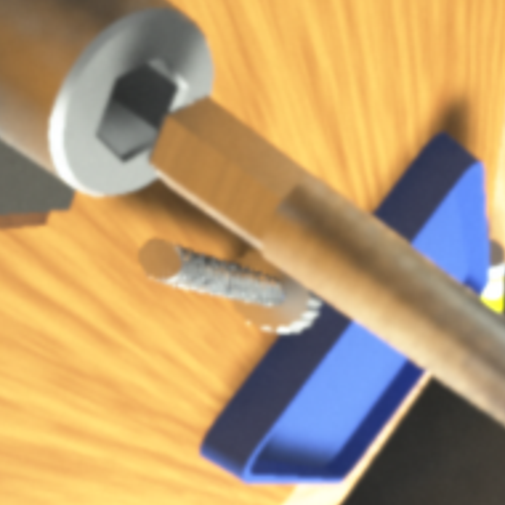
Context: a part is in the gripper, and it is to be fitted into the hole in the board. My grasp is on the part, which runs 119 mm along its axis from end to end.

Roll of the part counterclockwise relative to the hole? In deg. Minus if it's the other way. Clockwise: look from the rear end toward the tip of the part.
0.0
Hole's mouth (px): (143, 110)
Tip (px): (181, 137)
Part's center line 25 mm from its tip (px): (445, 327)
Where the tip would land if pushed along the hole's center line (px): (144, 110)
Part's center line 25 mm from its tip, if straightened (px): (445, 327)
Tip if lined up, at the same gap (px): (181, 137)
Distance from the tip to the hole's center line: 0 mm
